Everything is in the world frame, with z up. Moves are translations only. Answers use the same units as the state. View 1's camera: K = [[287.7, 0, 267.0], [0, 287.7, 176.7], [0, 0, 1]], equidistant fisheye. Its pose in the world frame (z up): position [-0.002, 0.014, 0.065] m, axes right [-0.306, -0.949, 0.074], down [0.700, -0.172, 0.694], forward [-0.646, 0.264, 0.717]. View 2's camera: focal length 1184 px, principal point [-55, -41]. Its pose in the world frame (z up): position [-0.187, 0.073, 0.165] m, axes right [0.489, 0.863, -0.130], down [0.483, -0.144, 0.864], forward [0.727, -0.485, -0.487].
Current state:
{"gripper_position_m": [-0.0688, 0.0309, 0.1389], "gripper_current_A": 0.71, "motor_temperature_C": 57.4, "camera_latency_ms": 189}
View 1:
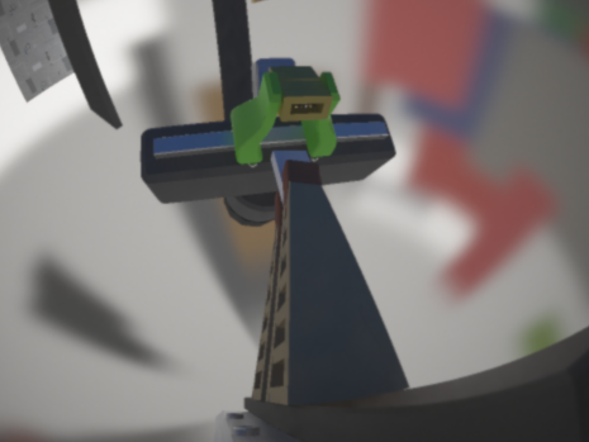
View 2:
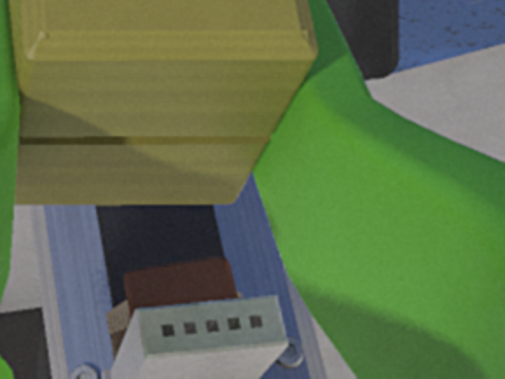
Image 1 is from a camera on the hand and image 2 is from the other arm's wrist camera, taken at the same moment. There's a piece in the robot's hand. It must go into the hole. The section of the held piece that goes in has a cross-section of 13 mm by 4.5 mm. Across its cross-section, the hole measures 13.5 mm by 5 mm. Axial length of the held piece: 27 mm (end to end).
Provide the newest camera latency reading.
189 ms
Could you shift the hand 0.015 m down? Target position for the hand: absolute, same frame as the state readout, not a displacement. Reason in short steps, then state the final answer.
Now at [-0.0688, 0.0309, 0.1389]
Move by [0.0000, 0.0000, -0.0150]
x: -0.0688 + 0.0000 = -0.0688
y: 0.0309 + 0.0000 = 0.0309
z: 0.1389 - 0.0150 = 0.1239
So: [-0.0688, 0.0309, 0.1239]
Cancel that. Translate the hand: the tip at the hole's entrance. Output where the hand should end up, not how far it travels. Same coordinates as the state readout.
[-0.0836, 0.0268, 0.1268]
